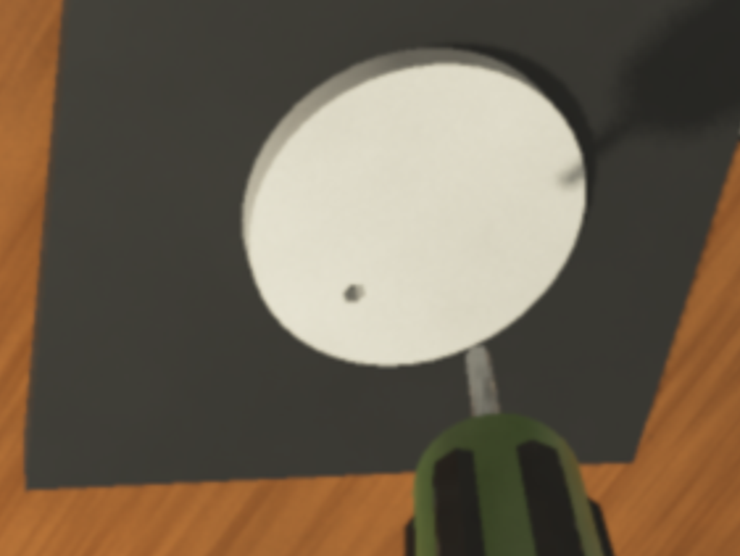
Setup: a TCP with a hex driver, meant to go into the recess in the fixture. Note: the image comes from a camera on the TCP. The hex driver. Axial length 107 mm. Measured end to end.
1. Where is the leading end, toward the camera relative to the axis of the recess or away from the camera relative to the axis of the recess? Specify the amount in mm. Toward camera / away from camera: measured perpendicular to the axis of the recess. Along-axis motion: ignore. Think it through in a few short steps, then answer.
Leading end at (477, 355), recess at (355, 293)
Gap along the axis ≈ 36.6 mm
Pushed straight in, it lands at (401, 209)
Its miss has a component of 56.5 px toward the camera
Scale that way ≈ 5.25 px/mm
Offset = 56.5 / 5.25 = 10.8 mm
So: Toward, 10.8 mm
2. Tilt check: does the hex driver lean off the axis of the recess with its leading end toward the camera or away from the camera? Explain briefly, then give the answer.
Leading end at (477, 355)
30 mm back along its center line: (494, 468)
If it were straight, that would be at (563, 521)
The difference has a component of 63.2 px toward the camera
At about 6.41 px/mm, that's 63.2 / 6.41 = 9.9 mm
Its tail end leans asin(9.9 / 30) = 19° that way, so its leading end points away from the camera
So: Away
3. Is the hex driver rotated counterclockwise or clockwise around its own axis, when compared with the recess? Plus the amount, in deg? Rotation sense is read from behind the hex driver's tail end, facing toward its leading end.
Hard to tell from this view: probably between 19° clockwise and 19° counterclockwise. I'd look again from closer, or from another side.
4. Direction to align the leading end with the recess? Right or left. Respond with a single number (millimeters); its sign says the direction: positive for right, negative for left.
-12.0
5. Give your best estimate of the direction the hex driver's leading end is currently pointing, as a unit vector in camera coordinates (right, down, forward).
[-0.02, -0.22, 0.98]
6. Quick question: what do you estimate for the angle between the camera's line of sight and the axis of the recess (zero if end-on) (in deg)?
38°
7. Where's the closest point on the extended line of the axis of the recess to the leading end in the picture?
(420, 451)
